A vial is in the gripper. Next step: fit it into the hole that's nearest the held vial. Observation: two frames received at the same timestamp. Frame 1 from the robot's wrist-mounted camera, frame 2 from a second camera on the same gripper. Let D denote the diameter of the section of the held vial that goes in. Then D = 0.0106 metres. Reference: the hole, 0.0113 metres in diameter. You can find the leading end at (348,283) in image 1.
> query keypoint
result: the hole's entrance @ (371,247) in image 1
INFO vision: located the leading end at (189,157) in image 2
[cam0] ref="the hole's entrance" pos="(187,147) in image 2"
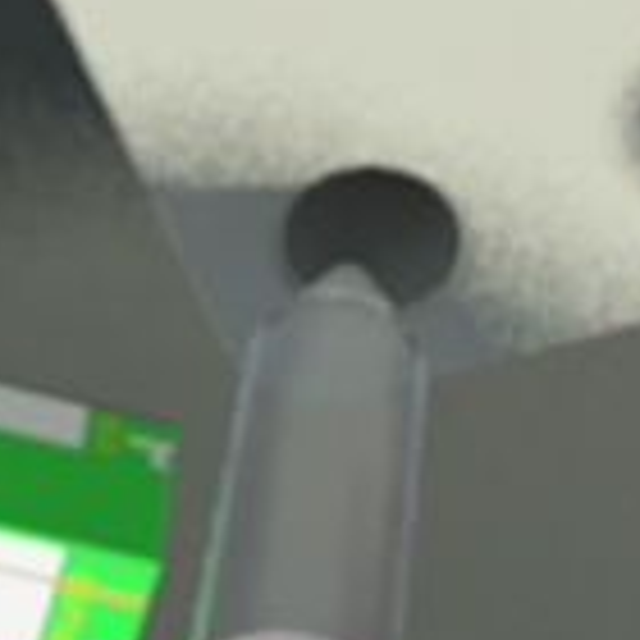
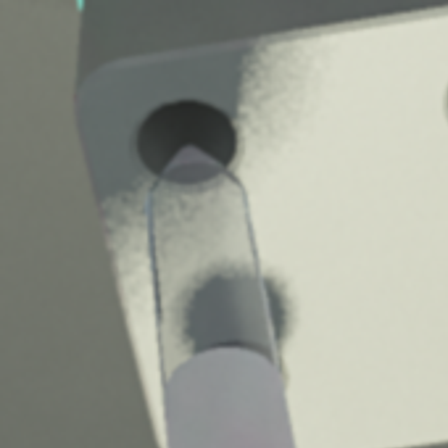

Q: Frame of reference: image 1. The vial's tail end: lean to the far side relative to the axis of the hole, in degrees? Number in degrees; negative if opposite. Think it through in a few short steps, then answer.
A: If it were straight, the vial would be seen about 36° from end-on
It's seen about 33° from end-on
Its tail end leans 36 - 33 = 3° to the near side, so its leading end points to the far side
Answer: -3
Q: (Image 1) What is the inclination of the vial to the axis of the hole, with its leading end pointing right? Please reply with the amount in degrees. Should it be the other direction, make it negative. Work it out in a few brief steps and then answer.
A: Leading end at (348,283)
30 mm back along its center line: (304,590)
If it were straight, that would be at (332,613)
The difference has a component of 28.5 px left
At about 18.87 px/mm, that's 28.5 / 18.87 = 1.5 mm
Its tail end leans asin(1.5 / 30) = 3° that way, so its leading end points right
Answer: 3
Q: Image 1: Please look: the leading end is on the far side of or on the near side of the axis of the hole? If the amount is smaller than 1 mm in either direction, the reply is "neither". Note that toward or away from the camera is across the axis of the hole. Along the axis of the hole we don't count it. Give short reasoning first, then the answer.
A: Image 1: leading end at (348,283), hole at (371,247)
Image 2: leading end at (189,157), hole at (187,147)
Let g be the gap along the axis, d the offset away from image 1's camera, and s the offset to the right in image 1
s ≈ -1.3 mm
In image 1 it looks 2.3 mm out along the axis: 0.57 g + 0.82 d + 0.01 s = 2.3
In image 2 it looks 1.1 mm out along the axis: 0.55 g - 0.19 d + 0.81 s = 1.1
Solving: g = 3.9 mm, d = 0.1 mm
Answer: neither
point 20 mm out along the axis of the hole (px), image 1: (363,448)
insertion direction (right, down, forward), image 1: [0.08, -0.60, 0.80]
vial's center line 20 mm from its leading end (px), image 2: (205,264)
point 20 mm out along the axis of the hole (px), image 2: (190,257)
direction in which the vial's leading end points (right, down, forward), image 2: [-0.11, -0.53, 0.84]
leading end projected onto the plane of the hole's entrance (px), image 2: (189,137)
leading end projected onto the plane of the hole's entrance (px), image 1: (350,247)
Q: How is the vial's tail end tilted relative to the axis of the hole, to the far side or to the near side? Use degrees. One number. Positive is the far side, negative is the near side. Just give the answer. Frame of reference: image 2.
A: -2
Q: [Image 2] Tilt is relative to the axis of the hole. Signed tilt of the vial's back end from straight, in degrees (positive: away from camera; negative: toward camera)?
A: -2°
